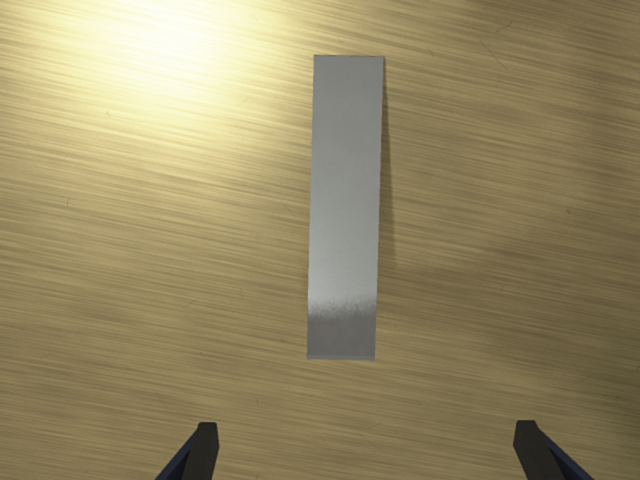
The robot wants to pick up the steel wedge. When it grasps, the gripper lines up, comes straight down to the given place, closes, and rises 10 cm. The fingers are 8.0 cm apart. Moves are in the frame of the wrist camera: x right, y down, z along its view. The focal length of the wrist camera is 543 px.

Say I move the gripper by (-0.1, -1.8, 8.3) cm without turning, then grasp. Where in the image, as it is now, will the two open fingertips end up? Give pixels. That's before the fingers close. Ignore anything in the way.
(252, 322) and (441, 321)

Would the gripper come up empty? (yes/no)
no

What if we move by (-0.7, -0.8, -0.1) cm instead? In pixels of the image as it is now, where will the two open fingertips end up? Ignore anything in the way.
(191, 405) and (488, 402)

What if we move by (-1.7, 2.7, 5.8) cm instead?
(202, 450) and (413, 449)

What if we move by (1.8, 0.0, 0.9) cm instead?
(285, 422) and (564, 421)

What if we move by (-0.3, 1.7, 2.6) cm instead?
(222, 459) and (473, 457)

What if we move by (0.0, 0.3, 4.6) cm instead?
(241, 395) and (466, 393)
